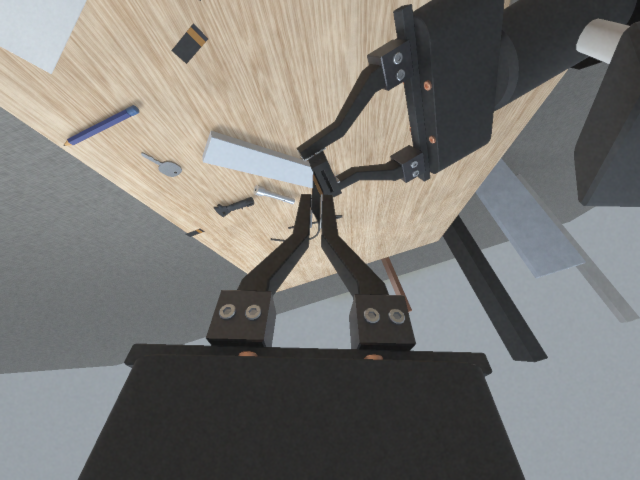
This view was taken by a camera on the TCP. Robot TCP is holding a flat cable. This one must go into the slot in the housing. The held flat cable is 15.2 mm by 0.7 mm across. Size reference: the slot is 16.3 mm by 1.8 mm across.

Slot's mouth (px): (327, 181)
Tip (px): (318, 181)
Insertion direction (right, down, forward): [-0.18, -0.68, 0.72]
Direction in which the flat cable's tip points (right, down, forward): [0.01, -0.74, 0.67]
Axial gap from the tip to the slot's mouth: 2.4 mm
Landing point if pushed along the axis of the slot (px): (317, 179)
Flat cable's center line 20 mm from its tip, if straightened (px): (324, 200)
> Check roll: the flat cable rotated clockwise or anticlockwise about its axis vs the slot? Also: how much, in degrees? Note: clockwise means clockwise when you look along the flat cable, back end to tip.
2° clockwise
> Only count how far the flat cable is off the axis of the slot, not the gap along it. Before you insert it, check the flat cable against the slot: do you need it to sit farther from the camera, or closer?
Farther
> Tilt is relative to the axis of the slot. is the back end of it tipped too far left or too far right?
left
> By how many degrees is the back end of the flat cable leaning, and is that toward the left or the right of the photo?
12°, toward the left.
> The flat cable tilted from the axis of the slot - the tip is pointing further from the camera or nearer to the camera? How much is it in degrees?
1° nearer
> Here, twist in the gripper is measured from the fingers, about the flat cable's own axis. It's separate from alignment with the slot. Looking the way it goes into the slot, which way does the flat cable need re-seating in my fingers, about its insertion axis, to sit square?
Clockwise
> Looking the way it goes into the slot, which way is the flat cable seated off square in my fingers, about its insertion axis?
Counterclockwise
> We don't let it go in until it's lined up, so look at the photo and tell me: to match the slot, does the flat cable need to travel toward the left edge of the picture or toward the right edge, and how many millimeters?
Toward the right edge, 5.0 mm
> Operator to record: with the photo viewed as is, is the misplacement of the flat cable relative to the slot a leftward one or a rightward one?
Leftward
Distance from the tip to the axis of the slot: 6.5 mm
